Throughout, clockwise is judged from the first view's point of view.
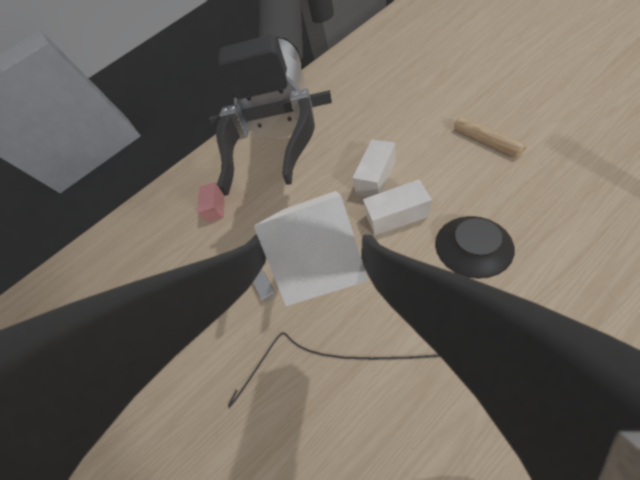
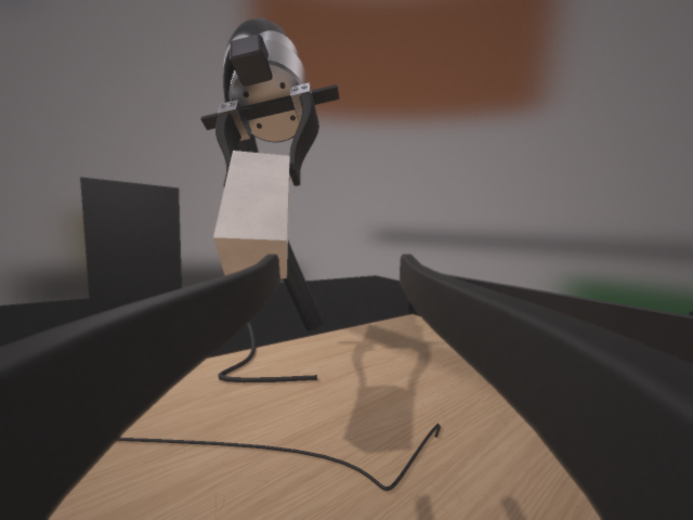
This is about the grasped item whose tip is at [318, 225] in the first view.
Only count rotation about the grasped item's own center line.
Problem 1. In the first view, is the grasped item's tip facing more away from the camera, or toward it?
Away
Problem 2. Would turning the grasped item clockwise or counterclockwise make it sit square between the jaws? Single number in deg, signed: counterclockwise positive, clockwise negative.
-19
